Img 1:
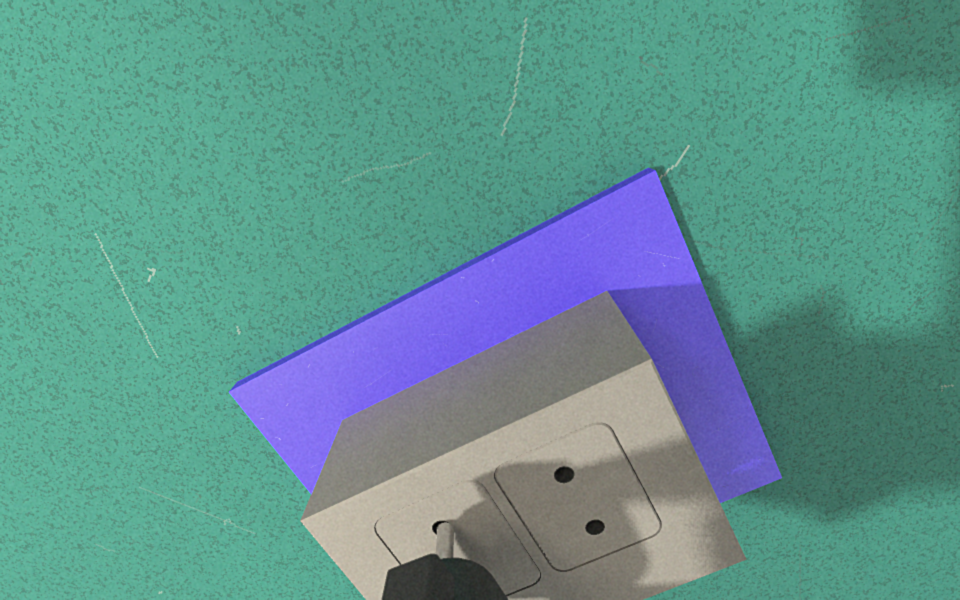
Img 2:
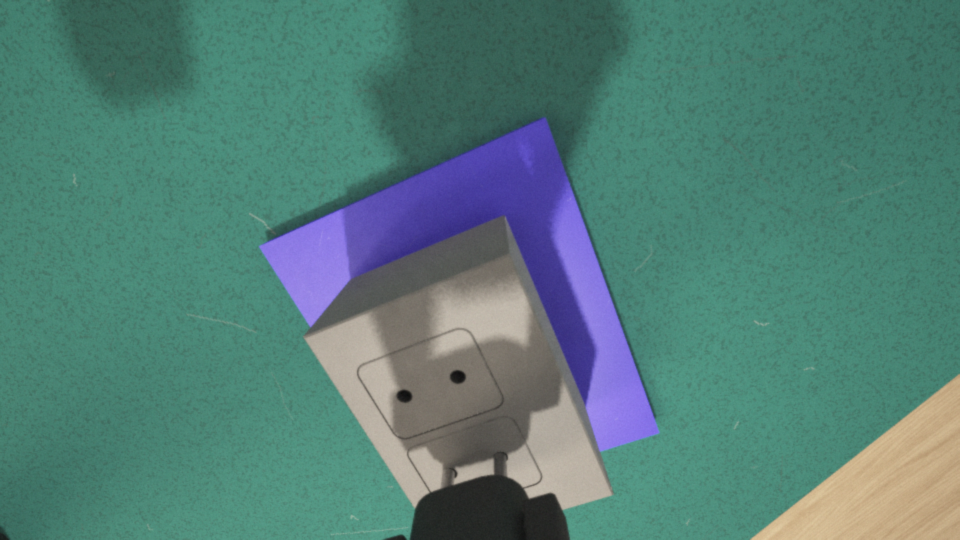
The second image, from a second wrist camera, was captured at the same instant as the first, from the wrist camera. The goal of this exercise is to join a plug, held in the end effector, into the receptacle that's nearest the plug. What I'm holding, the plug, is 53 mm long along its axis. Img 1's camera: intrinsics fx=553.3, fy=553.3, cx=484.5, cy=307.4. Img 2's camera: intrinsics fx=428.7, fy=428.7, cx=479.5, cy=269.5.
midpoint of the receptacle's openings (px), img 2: [475, 465]
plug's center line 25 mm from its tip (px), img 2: [471, 530]
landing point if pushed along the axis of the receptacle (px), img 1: [462, 551]
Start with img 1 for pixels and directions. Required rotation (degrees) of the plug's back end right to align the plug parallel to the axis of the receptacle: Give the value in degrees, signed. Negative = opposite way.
-1
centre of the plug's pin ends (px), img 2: [474, 464]
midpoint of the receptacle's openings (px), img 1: [459, 552]
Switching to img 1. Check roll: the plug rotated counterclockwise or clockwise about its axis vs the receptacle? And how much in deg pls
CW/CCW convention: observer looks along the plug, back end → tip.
clockwise, 1°
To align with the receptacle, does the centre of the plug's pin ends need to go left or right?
left
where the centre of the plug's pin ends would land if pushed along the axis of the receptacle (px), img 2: [474, 463]
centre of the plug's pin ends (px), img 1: [462, 552]
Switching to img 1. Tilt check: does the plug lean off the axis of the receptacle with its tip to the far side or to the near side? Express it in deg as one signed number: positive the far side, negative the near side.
0
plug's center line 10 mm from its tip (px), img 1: [462, 583]
